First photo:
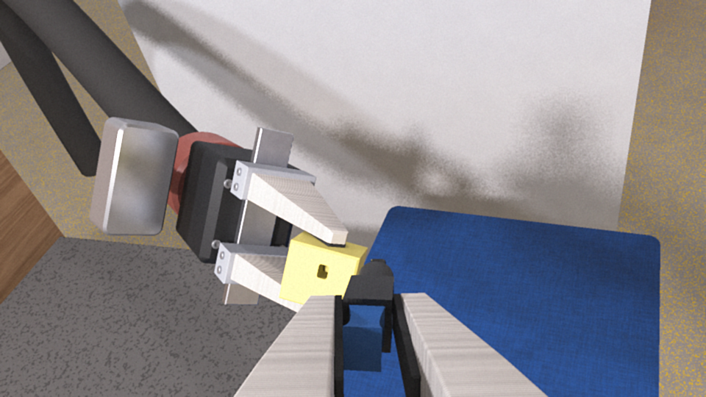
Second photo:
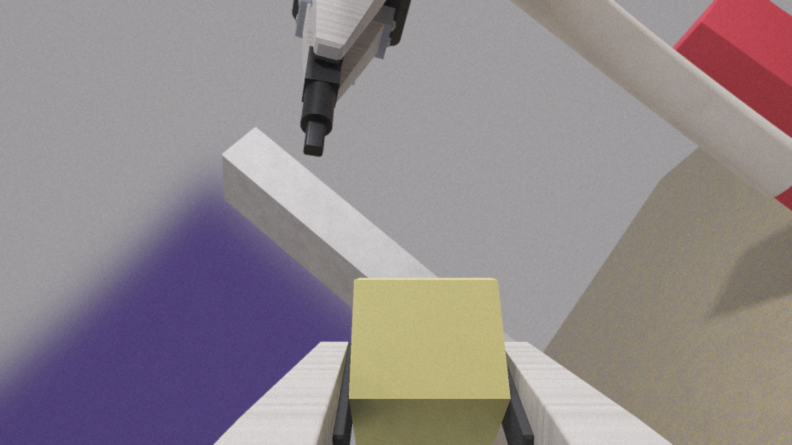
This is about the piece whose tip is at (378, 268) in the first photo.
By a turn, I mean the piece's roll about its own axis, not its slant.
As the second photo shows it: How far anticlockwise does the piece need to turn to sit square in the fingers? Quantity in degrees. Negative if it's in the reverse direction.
-2
